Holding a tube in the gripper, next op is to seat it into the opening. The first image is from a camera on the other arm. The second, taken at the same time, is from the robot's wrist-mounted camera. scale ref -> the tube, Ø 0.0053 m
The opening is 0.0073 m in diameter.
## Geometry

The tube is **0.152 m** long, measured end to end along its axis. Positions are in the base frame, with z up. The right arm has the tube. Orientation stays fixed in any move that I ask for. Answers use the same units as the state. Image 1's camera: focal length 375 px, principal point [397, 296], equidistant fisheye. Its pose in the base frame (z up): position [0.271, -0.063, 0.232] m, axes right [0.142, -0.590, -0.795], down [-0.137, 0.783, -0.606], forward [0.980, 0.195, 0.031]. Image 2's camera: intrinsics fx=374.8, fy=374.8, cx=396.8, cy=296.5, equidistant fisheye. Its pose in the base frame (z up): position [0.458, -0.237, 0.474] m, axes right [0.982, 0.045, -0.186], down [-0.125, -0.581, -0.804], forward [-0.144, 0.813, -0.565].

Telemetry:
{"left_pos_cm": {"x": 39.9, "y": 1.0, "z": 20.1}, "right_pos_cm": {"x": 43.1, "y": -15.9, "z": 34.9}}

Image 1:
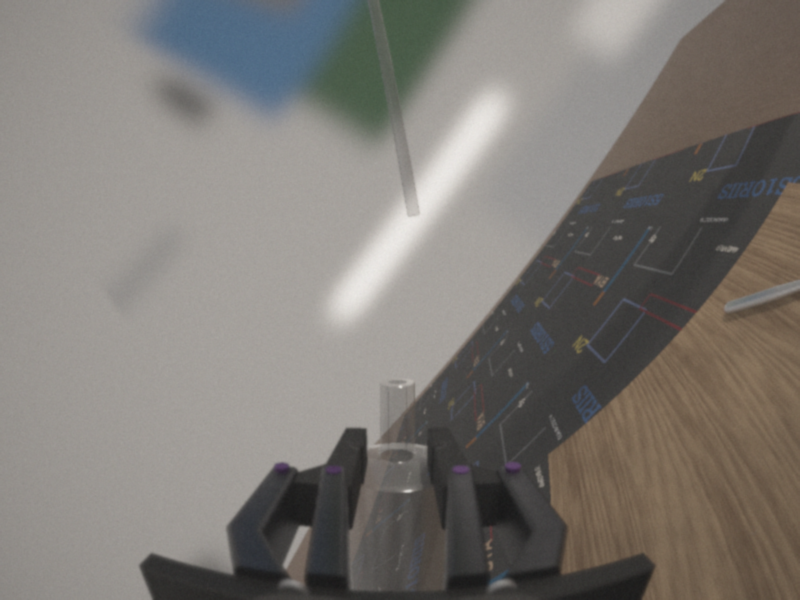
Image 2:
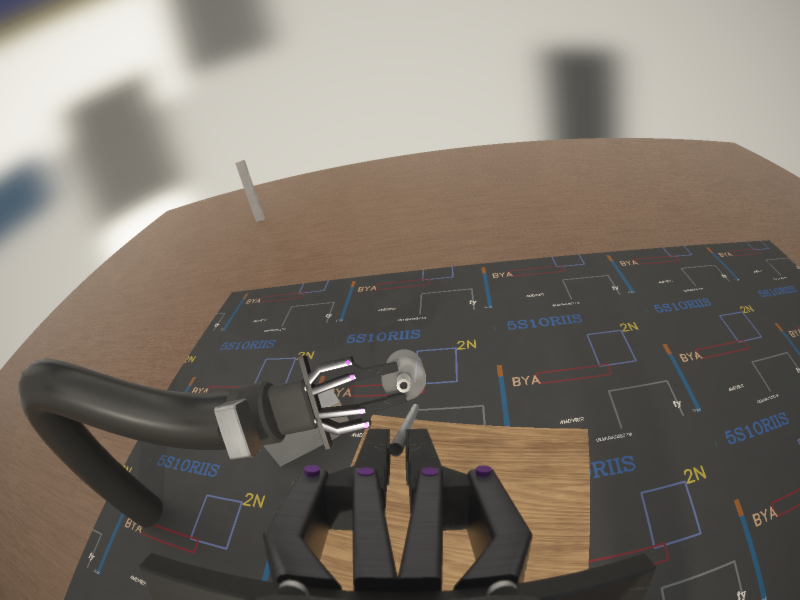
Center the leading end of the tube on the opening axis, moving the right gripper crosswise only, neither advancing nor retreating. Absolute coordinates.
{"x": 42.2, "y": -15.7, "z": 35.4}
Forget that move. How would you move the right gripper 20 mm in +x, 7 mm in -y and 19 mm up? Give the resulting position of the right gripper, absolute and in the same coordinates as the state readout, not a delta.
{"x": 45.1, "y": -16.6, "z": 36.8}
